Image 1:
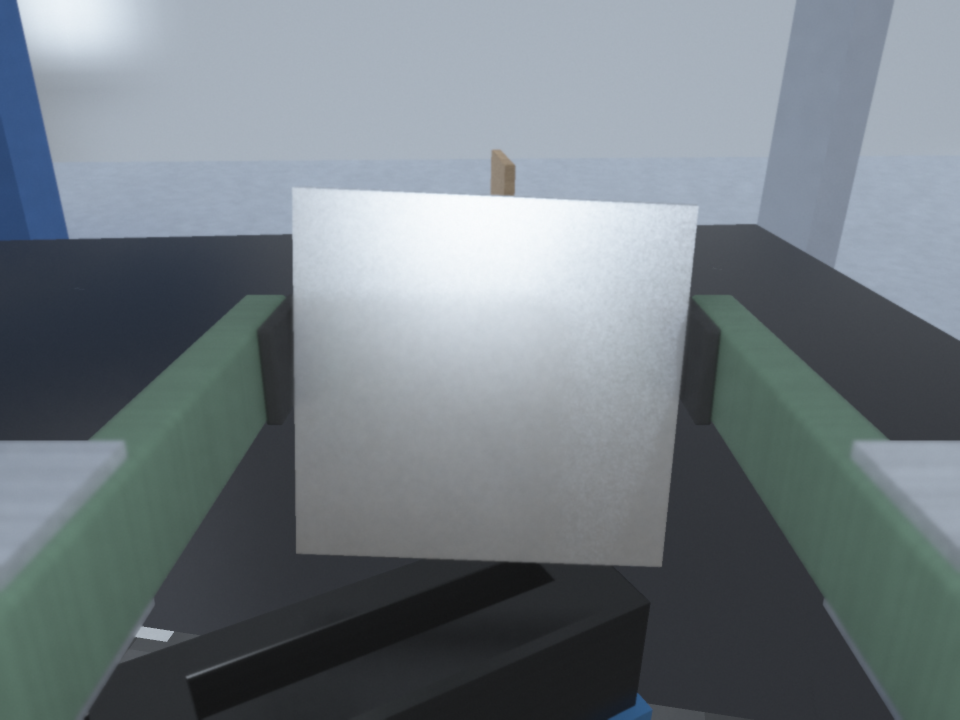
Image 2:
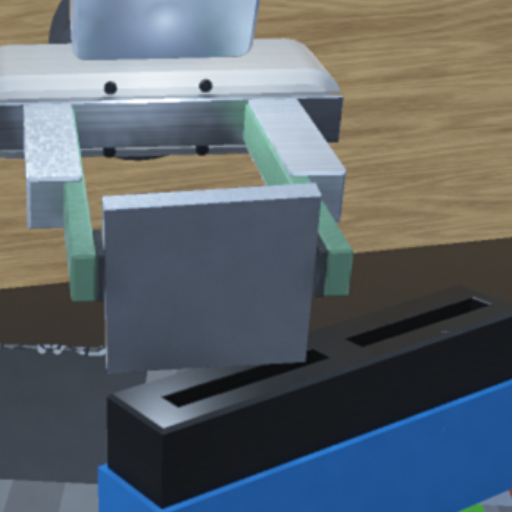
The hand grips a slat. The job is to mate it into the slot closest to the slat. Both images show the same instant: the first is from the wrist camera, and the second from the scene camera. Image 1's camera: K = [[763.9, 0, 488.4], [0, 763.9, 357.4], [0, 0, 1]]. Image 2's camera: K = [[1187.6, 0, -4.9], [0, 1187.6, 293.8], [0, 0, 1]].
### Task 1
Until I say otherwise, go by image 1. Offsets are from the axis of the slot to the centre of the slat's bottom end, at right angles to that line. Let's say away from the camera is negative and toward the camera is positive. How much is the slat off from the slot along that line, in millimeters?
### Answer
-6 mm

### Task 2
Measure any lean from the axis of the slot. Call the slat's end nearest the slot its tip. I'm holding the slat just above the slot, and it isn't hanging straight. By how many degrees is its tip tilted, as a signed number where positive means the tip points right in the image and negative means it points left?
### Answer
-2°

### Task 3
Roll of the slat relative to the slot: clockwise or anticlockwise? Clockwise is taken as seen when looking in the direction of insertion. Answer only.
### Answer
Clockwise

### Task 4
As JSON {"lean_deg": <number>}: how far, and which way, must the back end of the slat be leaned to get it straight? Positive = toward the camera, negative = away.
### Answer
{"lean_deg": 13}

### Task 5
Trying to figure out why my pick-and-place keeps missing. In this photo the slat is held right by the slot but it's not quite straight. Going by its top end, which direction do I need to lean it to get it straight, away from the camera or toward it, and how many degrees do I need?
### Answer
Toward the camera, 13°
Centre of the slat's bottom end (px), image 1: (479, 551)
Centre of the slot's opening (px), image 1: (386, 624)
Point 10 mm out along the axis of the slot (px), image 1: (384, 573)
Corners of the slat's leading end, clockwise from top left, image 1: (305, 535), (652, 548), (661, 567), (296, 554)
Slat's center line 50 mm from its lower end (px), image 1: (494, 229)
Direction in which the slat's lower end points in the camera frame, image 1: [-0.04, 0.98, 0.22]
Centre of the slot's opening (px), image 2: (248, 376)
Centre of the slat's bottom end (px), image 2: (204, 360)
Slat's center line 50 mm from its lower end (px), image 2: (209, 211)
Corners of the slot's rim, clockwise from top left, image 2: (161, 396), (312, 348), (331, 357), (178, 407)
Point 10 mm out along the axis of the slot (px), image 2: (249, 345)
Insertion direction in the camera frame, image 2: [0.05, 0.92, 0.38]
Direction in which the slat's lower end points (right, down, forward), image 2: [0.07, 0.81, 0.58]
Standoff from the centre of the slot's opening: 9 mm
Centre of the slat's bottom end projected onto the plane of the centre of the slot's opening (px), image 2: (203, 388)
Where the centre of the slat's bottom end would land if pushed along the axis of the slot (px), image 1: (478, 595)

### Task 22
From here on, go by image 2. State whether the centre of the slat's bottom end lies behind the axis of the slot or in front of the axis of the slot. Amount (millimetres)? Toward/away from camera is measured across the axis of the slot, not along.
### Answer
In front, 9 mm

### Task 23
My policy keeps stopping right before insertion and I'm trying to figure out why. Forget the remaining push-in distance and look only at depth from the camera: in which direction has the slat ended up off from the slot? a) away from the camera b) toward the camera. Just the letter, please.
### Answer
b
